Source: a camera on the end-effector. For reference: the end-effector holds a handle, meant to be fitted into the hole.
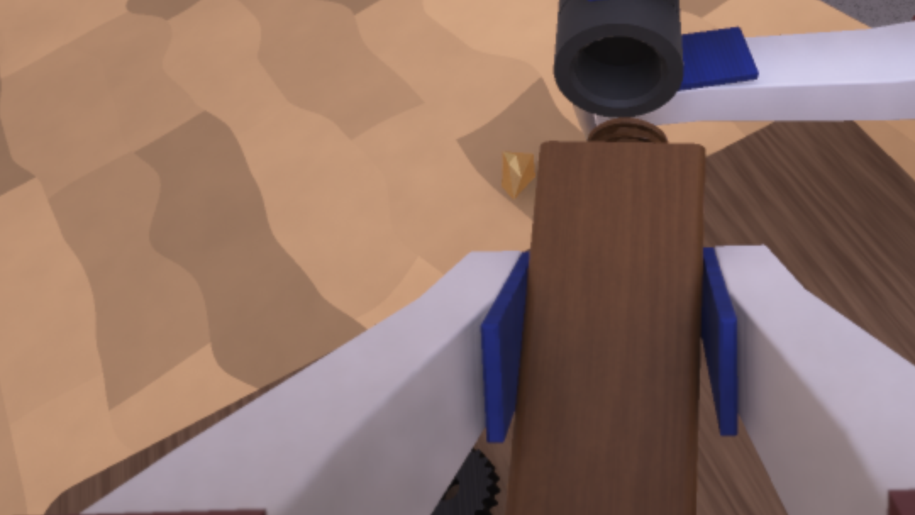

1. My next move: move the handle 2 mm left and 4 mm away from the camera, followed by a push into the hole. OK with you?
No. That move goes the wrong way. Tilt the handle's rear end 3° right and 3° toward the camera, pivoting on its tip. Move the handle 2 mm left and 4 mm toward the camera. Then guide it straight in.
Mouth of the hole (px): (618, 73)
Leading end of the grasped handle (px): (628, 142)
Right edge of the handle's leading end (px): (666, 143)
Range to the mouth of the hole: 16.5 cm
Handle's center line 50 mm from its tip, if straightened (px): (628, 390)
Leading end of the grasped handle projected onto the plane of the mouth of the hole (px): (628, 89)
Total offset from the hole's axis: 5 mm
